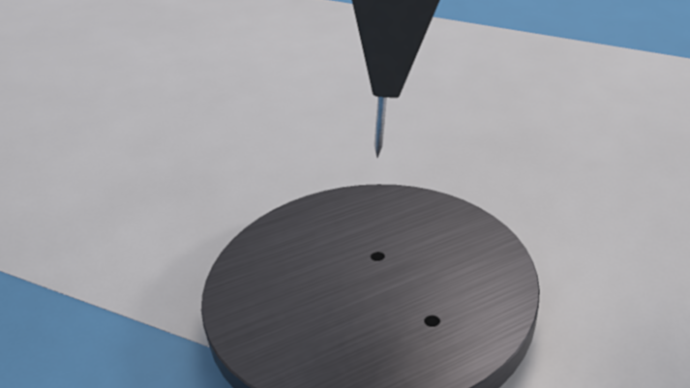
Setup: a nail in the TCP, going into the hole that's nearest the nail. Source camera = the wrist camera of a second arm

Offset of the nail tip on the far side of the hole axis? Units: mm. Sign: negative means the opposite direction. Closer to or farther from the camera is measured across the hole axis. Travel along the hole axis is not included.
4.2
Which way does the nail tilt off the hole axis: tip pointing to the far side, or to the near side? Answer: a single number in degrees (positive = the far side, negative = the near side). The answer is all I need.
-5.1
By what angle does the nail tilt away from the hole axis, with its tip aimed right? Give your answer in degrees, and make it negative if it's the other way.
-6.7
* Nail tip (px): [377, 157]
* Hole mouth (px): [377, 256]
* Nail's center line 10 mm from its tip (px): [380, 118]
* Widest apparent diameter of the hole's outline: 15 px
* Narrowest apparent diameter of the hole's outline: 10 px
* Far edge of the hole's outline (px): [377, 251]
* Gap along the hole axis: 27.0 mm
